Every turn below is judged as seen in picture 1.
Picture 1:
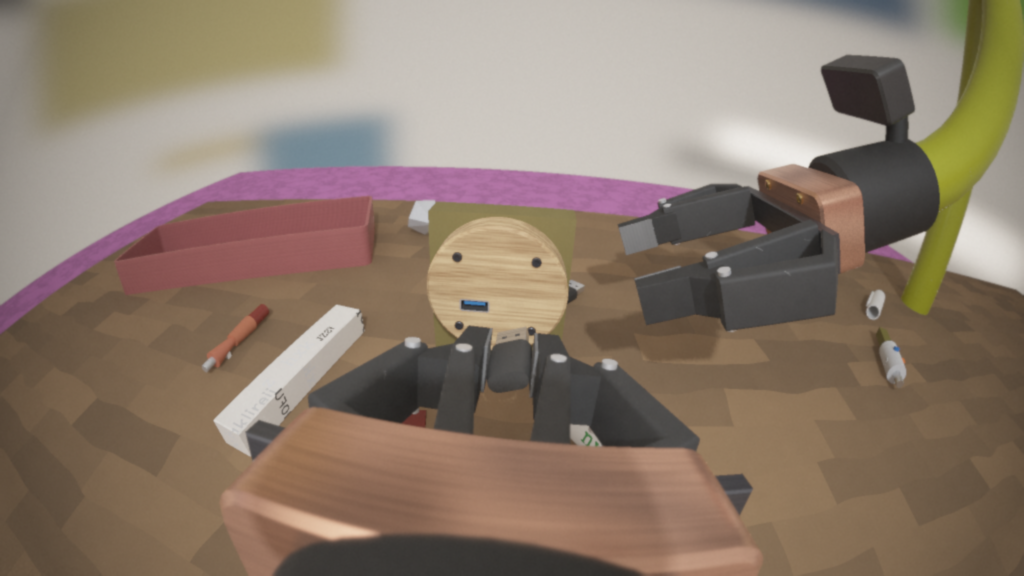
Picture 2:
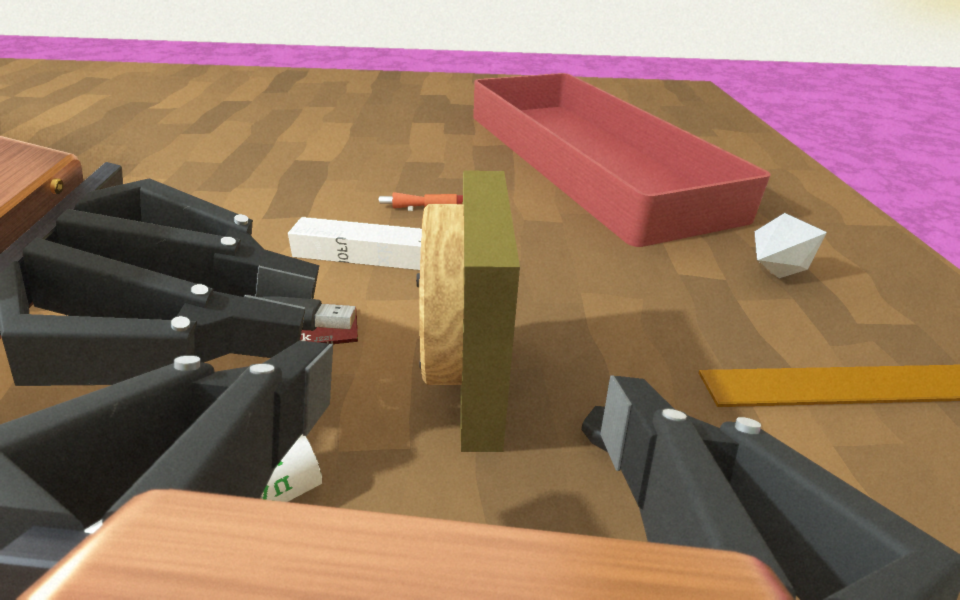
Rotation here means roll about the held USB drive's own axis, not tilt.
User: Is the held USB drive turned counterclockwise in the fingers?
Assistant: yes
